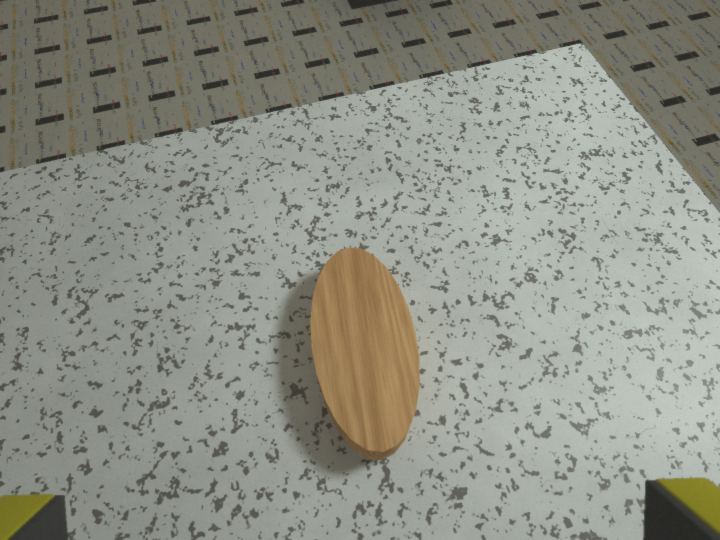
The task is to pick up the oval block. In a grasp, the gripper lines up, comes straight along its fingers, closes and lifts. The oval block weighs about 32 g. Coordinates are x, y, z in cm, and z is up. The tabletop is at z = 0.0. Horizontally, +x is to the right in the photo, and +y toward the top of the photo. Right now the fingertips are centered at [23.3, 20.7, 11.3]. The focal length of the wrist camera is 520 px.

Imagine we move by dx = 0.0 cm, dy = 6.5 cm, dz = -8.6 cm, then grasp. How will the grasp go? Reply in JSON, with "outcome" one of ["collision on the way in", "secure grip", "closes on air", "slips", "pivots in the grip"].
{"outcome": "closes on air"}

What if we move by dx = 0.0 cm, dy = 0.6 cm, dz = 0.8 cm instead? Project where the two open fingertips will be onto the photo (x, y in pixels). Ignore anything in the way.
[55, 492] and [655, 477]

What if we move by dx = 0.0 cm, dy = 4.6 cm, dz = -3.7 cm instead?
[174, 359] and [540, 351]
